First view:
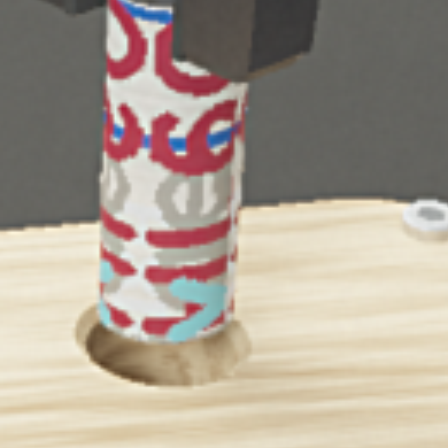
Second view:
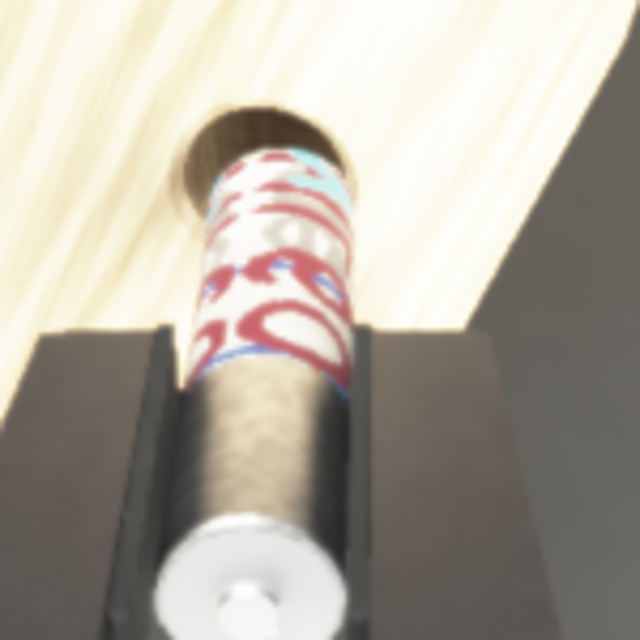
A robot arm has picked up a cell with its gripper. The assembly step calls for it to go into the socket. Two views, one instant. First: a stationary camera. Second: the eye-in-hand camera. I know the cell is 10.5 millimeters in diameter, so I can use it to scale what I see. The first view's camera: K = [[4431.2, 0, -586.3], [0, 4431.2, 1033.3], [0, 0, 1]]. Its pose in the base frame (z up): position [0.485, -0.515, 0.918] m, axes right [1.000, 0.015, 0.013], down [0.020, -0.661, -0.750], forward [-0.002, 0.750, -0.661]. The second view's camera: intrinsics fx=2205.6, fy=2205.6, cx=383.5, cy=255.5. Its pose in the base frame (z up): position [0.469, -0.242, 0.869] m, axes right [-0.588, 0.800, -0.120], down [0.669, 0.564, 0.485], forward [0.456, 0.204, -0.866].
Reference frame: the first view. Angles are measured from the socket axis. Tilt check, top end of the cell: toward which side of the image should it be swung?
Right

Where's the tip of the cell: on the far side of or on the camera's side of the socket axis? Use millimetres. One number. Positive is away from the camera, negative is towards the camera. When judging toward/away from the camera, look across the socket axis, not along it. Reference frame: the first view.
2.2

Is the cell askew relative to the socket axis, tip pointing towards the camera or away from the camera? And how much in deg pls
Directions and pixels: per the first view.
towards, 5°

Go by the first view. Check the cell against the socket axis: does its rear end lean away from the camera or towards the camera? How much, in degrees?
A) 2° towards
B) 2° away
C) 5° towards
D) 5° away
D
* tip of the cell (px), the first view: (165, 316)
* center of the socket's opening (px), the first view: (162, 339)
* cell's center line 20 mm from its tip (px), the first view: (176, 75)
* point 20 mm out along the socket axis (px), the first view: (196, 110)
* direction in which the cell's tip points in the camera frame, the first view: [0.06, 0.81, 0.58]
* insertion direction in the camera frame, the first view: [-0.01, 0.75, 0.66]
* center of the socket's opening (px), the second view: (262, 186)
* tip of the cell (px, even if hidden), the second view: (283, 212)
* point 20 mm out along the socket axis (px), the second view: (209, 332)
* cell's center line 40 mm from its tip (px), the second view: (254, 555)
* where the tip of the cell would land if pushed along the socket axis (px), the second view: (284, 207)
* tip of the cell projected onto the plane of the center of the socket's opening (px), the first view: (164, 324)

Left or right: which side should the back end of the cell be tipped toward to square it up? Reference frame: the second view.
Left

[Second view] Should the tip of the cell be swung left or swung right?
It should be swung right.
